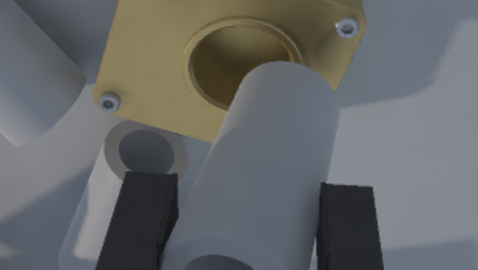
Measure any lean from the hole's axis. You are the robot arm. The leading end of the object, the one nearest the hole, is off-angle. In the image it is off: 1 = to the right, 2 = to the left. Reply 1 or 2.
1

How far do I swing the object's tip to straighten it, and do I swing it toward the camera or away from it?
3°, toward the camera

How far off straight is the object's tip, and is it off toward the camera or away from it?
3°, away from the camera

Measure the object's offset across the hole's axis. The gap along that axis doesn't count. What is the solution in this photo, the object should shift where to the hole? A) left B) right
A

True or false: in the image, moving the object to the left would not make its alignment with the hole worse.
True

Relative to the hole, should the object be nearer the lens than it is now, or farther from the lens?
Nearer

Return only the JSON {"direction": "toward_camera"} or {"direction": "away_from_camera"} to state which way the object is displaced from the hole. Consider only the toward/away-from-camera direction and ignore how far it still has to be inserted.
{"direction": "away_from_camera"}
